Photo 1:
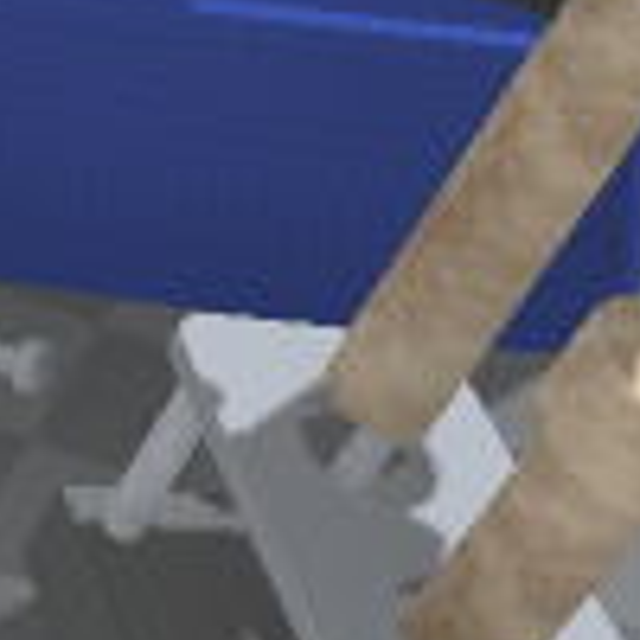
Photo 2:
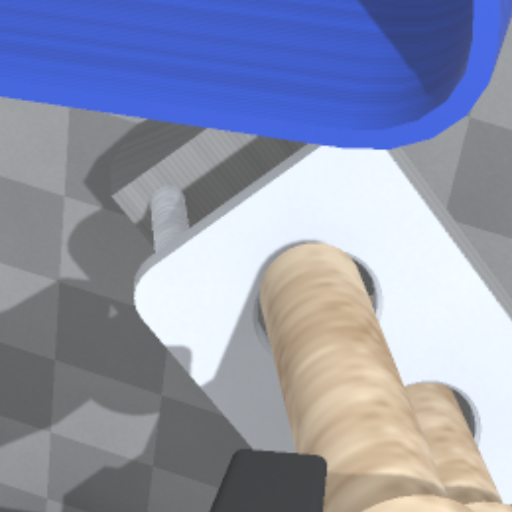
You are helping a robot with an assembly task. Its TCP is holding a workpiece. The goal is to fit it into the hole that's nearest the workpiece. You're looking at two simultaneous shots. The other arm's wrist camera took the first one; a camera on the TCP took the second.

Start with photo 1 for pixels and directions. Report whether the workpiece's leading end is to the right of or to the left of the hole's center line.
left
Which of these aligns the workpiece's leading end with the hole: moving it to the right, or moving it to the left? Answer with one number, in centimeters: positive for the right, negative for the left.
+0.3
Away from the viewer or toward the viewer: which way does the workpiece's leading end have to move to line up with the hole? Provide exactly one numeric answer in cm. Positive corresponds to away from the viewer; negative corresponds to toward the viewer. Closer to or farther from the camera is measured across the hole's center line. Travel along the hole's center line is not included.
-0.4
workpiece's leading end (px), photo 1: (378, 397)
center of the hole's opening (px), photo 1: (372, 448)
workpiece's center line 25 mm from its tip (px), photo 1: (494, 227)
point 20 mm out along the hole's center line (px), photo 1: (463, 316)
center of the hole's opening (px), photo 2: (318, 309)
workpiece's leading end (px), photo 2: (310, 290)
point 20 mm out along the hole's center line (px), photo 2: (345, 391)
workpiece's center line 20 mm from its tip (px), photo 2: (336, 372)
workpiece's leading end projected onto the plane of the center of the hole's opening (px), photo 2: (307, 278)
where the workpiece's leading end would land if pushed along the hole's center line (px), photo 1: (364, 417)
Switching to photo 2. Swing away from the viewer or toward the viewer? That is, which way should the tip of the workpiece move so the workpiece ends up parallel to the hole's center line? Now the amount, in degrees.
0°
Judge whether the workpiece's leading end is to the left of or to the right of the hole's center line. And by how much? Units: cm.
0.0 cm
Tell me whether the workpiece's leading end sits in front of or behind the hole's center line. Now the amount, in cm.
0.5 cm in front
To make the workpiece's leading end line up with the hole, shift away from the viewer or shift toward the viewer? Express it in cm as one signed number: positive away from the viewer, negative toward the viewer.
+0.5
